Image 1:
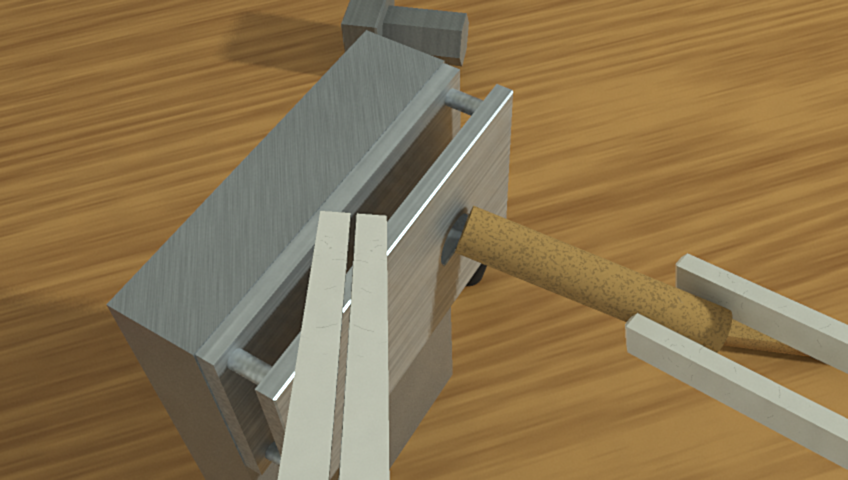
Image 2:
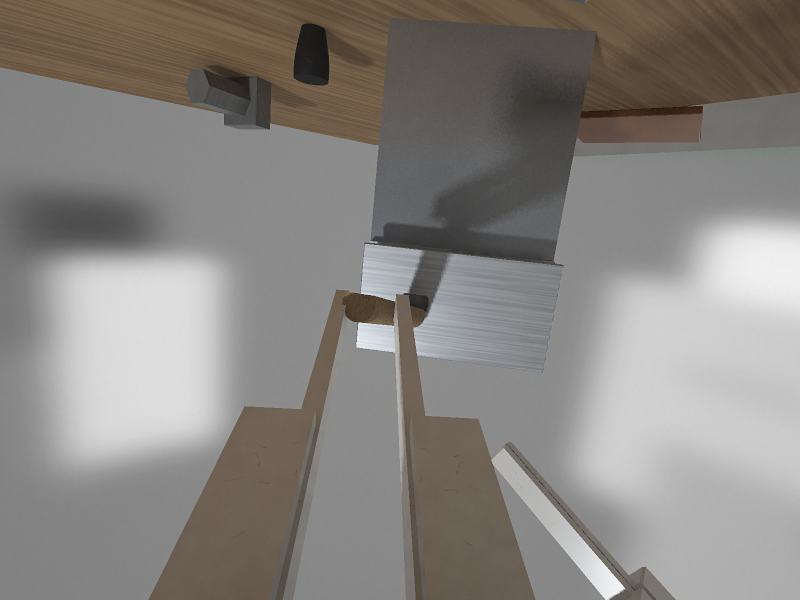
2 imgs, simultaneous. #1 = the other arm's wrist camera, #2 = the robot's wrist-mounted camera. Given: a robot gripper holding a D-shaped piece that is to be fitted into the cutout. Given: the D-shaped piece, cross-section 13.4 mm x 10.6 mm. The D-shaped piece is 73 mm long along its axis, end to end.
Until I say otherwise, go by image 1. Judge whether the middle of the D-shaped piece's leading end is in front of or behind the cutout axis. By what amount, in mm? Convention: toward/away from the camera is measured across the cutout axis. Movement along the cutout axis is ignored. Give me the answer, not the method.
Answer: 5 mm in front

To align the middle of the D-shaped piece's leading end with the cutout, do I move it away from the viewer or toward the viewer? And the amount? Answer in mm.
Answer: 5 mm away

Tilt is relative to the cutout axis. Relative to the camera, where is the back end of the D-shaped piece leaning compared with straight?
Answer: Away from the camera

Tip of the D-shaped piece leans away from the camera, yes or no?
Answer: No

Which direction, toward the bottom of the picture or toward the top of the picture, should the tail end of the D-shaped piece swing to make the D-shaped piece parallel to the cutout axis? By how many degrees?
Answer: 3° down

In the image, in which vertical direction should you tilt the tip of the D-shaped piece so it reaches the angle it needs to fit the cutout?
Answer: Up
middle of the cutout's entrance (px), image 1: (456, 239)
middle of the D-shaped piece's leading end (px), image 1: (464, 229)
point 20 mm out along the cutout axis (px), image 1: (521, 270)
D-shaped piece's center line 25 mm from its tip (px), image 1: (551, 264)
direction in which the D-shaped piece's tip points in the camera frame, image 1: [-0.93, -0.38, 0.00]
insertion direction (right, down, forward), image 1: [-0.85, -0.40, 0.35]
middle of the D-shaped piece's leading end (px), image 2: (412, 315)
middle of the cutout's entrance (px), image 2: (414, 303)
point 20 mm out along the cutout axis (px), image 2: (411, 312)
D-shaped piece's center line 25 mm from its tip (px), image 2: (398, 312)
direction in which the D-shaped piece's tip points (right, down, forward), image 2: [0.30, 0.09, 0.95]
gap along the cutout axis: 2 mm
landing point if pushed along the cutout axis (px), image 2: (413, 314)
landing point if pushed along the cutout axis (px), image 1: (456, 225)
